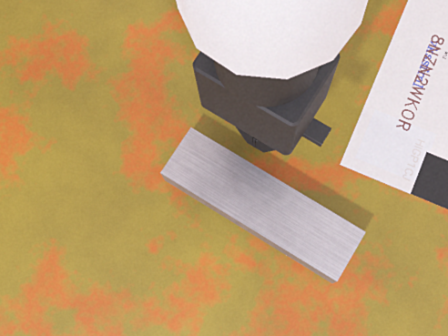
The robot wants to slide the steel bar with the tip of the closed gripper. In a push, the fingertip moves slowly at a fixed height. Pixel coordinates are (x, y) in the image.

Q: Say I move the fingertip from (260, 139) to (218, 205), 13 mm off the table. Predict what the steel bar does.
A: It slides, and turns counterclockwise by about 30° (seen from above).
